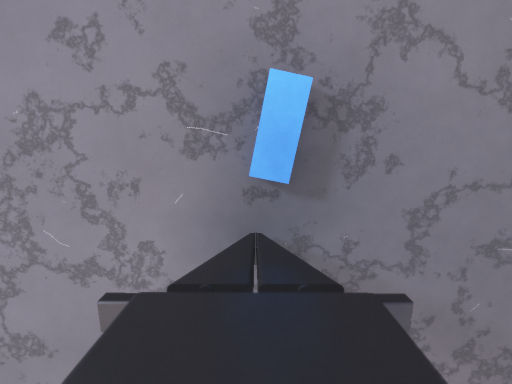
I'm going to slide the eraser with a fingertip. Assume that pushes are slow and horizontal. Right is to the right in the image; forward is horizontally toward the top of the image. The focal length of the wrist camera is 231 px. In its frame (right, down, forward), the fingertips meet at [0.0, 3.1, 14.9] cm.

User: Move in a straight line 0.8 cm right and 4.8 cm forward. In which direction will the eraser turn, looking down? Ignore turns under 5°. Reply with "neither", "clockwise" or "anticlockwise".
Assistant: neither
